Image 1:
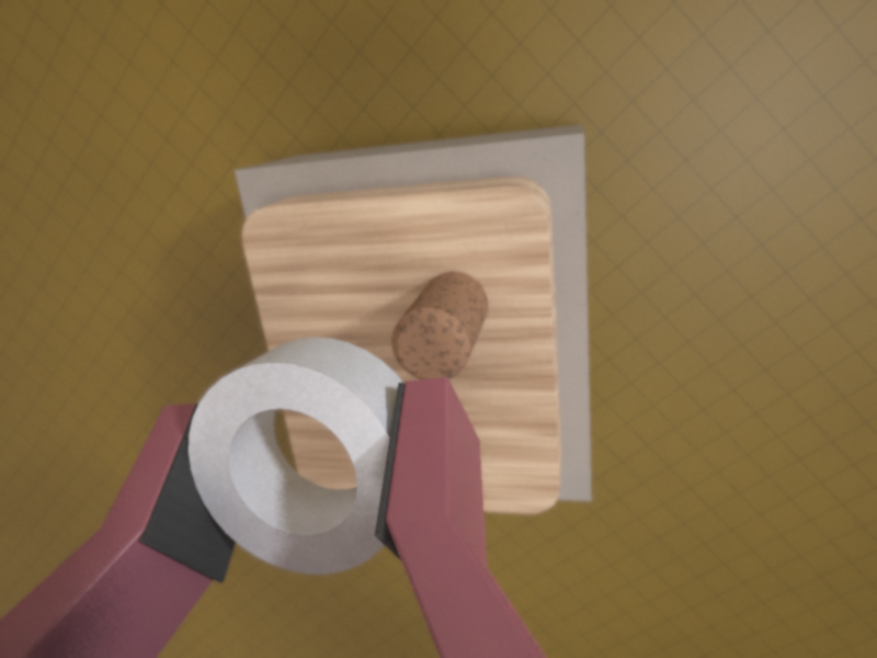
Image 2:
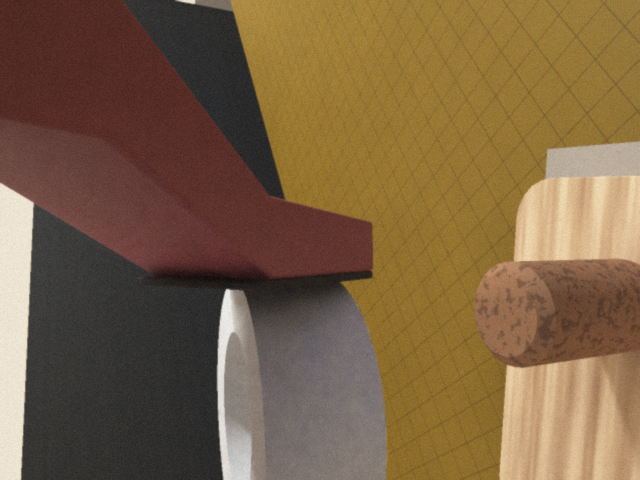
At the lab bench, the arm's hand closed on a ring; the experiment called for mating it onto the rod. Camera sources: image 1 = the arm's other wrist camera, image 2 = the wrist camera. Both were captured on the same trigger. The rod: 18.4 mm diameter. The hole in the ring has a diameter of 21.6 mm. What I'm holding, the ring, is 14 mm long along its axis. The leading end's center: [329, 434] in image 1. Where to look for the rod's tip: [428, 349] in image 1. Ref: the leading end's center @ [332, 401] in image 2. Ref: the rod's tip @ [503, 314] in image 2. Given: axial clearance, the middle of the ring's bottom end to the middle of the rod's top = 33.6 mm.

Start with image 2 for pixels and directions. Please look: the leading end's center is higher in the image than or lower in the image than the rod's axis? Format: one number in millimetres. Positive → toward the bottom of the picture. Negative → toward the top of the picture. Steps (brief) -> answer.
Leading end at [332, 401], rod at [503, 314]
Gap along the axis ≈ 33.6 mm
Pushed straight on, it lands at [505, 374]
Its miss has a component of 60.0 px toward the bottom of the picture
Scale that way ≈ 5.97 px/mm
Offset = 60.0 / 5.97 = 10.1 mm
Final answer: 10.1

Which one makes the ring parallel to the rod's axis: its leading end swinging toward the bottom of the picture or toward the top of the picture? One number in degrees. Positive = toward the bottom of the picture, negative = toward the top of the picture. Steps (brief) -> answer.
Leading end at [332, 401]
10 mm back along its center line: [264, 409]
If it were straight, that would be at [267, 411]
The difference has a component of 2.5 px toward the top of the picture
At about 7.64 px/mm, that's 2.5 / 7.64 = 0.3 mm
Its rear end leans asin(0.3 / 10) = 2° that way, so its leading end points toward the bottom of the picture
Final answer: -2

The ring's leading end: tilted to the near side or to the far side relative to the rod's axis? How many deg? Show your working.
Leading end at [332, 401]
10 mm back along its center line: [264, 409]
If it were straight, that would be at [267, 411]
The difference has a component of 2.7 px to the far side
At about 2.38 px/mm, that's 2.7 / 2.38 = 1.1 mm
Its rear end leans asin(1.1 / 10) = 6° that way, so its leading end points to the near side
Final answer: 6° to the near side
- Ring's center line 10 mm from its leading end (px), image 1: [303, 461]
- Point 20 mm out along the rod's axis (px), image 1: [403, 391]
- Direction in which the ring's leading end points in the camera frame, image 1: [0.24, -0.27, 0.93]
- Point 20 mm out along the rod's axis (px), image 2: [407, 323]
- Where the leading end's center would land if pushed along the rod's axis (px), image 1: [386, 356]

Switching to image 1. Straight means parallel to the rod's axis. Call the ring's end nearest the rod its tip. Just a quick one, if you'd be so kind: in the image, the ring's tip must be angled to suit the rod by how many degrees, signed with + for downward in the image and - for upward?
-7°

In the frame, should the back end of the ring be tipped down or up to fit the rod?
down
